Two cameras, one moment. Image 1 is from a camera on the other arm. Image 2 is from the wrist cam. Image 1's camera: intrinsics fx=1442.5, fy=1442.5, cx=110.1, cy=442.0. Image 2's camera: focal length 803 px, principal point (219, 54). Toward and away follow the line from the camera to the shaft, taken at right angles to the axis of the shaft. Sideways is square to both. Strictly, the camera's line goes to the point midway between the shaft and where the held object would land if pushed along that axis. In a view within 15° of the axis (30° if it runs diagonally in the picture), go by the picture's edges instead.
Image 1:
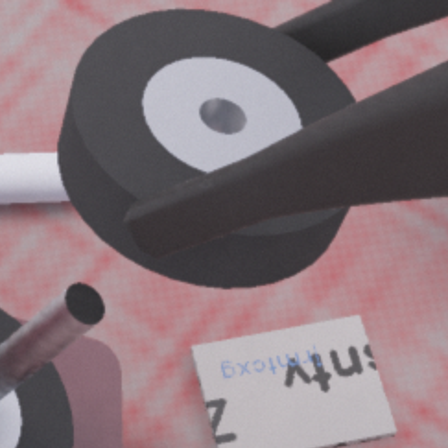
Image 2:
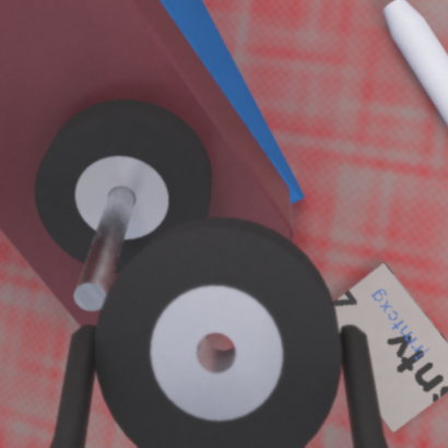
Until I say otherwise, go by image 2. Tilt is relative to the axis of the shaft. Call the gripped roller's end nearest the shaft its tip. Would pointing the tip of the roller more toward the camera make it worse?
No
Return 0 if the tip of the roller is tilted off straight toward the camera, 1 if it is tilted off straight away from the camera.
1
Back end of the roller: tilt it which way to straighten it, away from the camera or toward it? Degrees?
Away from the camera, 21°
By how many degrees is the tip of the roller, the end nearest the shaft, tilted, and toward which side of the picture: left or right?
7° to the right
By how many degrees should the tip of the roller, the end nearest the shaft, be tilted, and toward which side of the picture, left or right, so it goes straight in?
7° to the left
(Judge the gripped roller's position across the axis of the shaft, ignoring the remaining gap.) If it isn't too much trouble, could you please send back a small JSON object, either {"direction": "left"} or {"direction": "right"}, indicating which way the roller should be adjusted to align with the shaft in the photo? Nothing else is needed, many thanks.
{"direction": "left"}
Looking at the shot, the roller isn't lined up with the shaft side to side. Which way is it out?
Right
